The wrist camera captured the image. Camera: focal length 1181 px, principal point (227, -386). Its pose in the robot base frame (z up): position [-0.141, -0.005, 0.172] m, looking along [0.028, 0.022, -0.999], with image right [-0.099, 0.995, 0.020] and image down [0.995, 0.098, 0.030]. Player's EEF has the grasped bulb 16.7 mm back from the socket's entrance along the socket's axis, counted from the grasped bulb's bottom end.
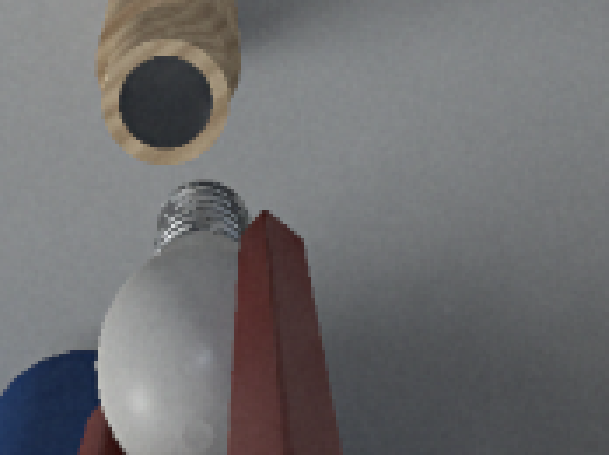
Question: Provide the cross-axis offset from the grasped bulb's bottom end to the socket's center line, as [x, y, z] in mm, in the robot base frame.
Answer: [-7.5, -6.1, 0.0]
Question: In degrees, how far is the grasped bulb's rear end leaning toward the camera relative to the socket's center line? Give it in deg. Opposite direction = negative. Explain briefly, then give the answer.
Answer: Leading end at (204, 223)
30 mm back along its center line: (199, 390)
If it were straight, that would be at (204, 385)
The difference has a component of 5.4 px away from the camera
At about 9.74 px/mm, that's 5.4 / 9.74 = 0.6 mm
Its rear end leans asin(0.6 / 30) = 1° that way, so its leading end points toward the camera
Answer: -1
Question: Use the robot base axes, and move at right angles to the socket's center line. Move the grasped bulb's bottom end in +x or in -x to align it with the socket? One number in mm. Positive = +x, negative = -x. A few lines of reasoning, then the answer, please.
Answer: Move right ≈ -5.7 mm, along [-0.06, 1.00, 0.00]
Move away from the camera ≈ -7.8 mm, along [1.00, 0.06, 0.00]
x: -5.7 × -0.06 + -7.8 × 1.0 = -7.5 mm
Answer: -7.5
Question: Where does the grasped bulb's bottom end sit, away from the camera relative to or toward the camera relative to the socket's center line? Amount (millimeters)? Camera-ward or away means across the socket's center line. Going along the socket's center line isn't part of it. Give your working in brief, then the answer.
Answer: Leading end at (204, 223), socket at (165, 102)
Gap along the axis ≈ 16.7 mm
Pushed straight in, it lands at (204, 158)
Its miss has a component of 55.2 px away from the camera
Scale that way ≈ 7.05 px/mm
Offset = 55.2 / 7.05 = 7.8 mm
Answer: 7.8 mm away
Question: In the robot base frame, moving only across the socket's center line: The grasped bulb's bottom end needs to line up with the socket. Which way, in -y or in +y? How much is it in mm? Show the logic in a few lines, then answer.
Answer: Move right ≈ -5.7 mm, along [-0.06, 1.00, 0.00]
Move away from the camera ≈ -7.8 mm, along [1.00, 0.06, 0.00]
y: -5.7 × 1.0 + -7.8 × 0.06 = -6.2 mm
Answer: 6.2 mm -y
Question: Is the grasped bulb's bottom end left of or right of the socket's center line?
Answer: Right
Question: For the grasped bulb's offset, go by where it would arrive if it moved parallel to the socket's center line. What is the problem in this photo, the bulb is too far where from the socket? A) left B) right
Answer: B
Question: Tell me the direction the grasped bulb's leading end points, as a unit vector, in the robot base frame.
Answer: [-0.02, 0.01, -1.00]
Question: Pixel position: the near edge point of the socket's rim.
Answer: (167, 55)
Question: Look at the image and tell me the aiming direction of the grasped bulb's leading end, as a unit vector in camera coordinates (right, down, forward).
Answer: [0.00, -0.05, 1.00]
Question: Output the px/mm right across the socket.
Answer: 7.2
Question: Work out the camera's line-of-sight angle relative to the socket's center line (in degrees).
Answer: 24
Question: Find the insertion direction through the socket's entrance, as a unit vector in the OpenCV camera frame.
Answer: [-0.02, -0.03, 1.00]
